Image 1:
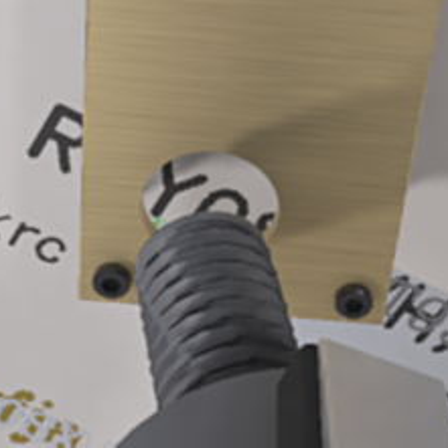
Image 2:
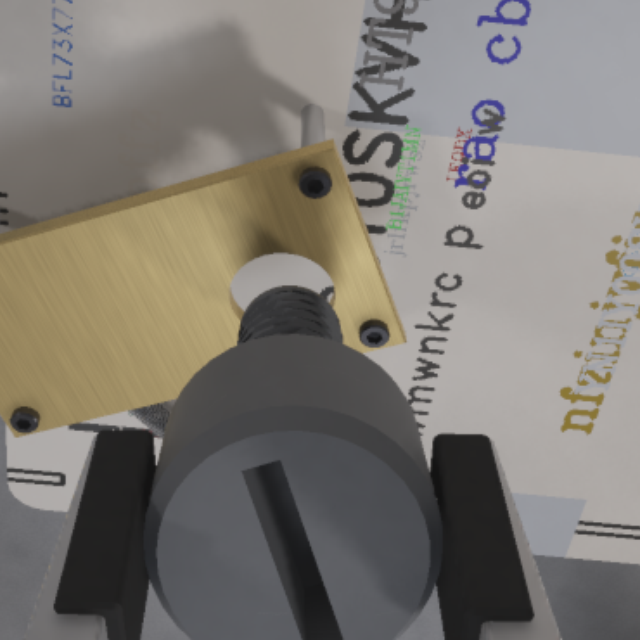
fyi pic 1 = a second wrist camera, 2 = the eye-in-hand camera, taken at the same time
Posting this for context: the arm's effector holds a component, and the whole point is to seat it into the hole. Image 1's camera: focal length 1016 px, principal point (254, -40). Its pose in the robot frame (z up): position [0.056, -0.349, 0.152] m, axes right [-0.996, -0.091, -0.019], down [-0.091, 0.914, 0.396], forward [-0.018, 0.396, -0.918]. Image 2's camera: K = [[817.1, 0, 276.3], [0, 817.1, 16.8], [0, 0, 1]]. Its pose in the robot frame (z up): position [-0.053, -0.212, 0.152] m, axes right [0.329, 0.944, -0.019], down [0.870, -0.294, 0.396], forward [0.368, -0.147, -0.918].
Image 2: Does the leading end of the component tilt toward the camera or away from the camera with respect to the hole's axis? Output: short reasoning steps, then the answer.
Leading end at (289, 331)
50 mm back along its center line: (292, 533)
If it were straight, that would be at (288, 613)
The difference has a component of 66.1 px toward the camera
At about 4.95 px/mm, that's 66.1 / 4.95 = 13.4 mm
Its tail end leans asin(13.4 / 50) = 16° that way, so its leading end points away from the camera
So: away
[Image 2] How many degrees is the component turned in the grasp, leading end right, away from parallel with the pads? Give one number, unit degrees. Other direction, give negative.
-1
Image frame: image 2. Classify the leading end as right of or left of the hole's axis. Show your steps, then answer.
Leading end at (289, 331), hole at (282, 296)
Gap along the axis ≈ 9.4 mm
Pushed straight in, it lands at (290, 296)
Its miss has a component of 8.1 px right
Scale that way ≈ 5.0 px/mm
Offset = 8.1 / 5.0 = 1.6 mm
So: right
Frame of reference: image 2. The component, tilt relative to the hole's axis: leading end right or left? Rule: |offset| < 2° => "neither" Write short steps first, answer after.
Leading end at (289, 331)
50 mm back along its center line: (292, 533)
If it were straight, that would be at (288, 613)
The difference has a component of 3.5 px right
At about 7.64 px/mm, that's 3.5 / 7.64 = 0.5 mm
Its tail end leans asin(0.5 / 50) = 1° that way, so its leading end points left
So: neither
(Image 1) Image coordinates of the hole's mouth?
(209, 209)
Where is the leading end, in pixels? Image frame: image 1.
(200, 257)
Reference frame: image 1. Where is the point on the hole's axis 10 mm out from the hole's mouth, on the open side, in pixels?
(205, 252)
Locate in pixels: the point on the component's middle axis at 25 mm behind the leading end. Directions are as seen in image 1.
(236, 405)
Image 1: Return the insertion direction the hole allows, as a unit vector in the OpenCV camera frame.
[0.02, -0.40, 0.92]
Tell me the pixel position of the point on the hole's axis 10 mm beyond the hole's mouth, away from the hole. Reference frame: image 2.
(281, 333)
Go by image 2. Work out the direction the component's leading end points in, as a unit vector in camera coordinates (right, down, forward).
[0.01, -0.14, 0.99]
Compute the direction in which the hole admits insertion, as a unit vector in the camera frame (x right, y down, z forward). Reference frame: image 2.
[0.02, -0.40, 0.92]
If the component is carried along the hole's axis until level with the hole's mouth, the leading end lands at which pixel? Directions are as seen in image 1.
(205, 217)
